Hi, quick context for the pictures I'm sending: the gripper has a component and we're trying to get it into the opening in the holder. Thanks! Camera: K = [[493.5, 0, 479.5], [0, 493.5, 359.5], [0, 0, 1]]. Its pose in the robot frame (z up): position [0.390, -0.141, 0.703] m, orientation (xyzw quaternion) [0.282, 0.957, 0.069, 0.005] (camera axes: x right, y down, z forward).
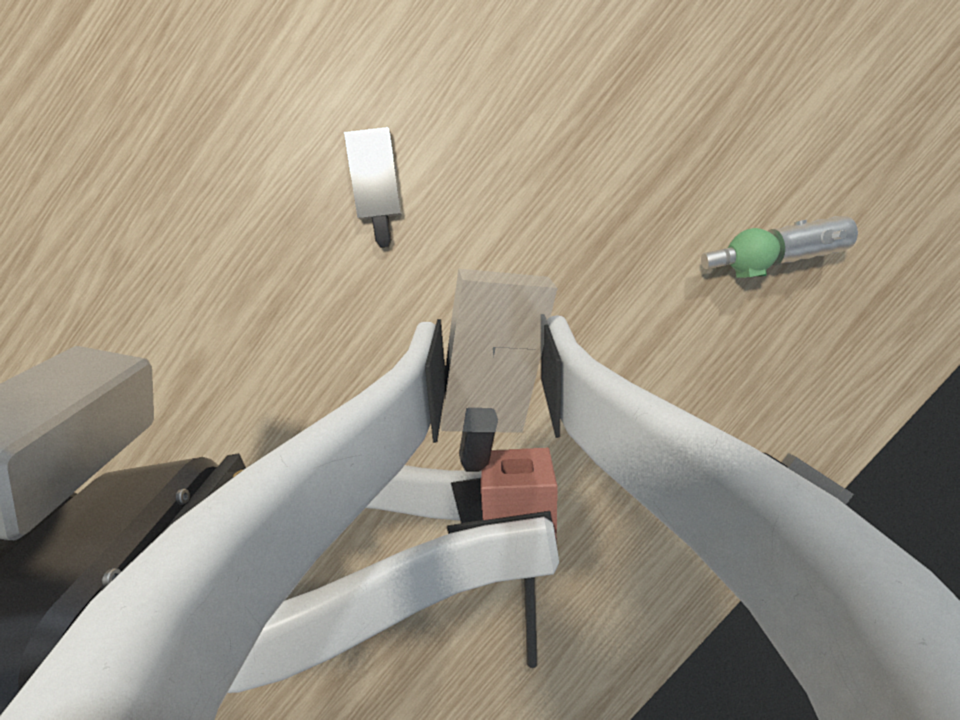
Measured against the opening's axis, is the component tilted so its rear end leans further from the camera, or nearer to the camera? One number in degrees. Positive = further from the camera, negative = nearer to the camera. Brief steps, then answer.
If it were straight, the component would be seen about 55° from end-on
It's seen about 49° from end-on
Its rear end leans 55 - 49 = 6° nearer to the camera, so its leading end points further from the camera
=> -6
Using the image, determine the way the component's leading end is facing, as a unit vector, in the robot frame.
[0.62, 0.70, -0.36]
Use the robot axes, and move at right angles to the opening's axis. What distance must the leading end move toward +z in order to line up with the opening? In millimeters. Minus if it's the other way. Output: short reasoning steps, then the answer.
Move to the right ≈ 12.6 mm, along [-0.87, 0.50, 0.04]
Move further from the camera ≈ 0.8 mm, along [-0.17, -0.21, -0.96]
z: 12.6 × 0.04 + 0.8 × -0.96 = -0.3 mm
=> -0.3
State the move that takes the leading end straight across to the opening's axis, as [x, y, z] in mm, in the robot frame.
[-11.1, 6.1, -0.3]
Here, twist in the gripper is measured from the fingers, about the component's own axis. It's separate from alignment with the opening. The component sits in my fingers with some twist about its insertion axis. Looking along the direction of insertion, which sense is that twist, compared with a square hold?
Counterclockwise
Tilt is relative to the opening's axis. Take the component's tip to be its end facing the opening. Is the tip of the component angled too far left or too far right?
Too far left
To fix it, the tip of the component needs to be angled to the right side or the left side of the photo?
It needs to be angled to the right side.
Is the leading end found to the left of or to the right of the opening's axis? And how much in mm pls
Left, 12.6 mm
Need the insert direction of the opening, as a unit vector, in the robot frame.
[0.47, 0.84, -0.26]
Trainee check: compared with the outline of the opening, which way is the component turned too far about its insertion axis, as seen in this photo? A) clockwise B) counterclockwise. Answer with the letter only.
B
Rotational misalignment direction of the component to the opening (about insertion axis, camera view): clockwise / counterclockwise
counterclockwise
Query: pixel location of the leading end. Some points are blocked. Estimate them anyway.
(471, 467)
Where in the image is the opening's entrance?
(517, 466)
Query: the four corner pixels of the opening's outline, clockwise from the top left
(500, 459), (532, 458), (534, 473), (501, 474)
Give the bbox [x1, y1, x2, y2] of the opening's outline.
[500, 458, 534, 474]
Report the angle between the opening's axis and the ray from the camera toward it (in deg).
54°
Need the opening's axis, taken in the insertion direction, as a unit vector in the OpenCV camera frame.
[0.05, 0.92, 0.39]
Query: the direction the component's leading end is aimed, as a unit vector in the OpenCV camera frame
[-0.15, 0.86, 0.48]
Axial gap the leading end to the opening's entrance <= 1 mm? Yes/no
Yes
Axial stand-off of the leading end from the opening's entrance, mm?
0.7 mm
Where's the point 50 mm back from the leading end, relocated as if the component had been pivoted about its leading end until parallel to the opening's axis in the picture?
(459, 293)
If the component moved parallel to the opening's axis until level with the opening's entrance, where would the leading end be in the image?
(472, 469)
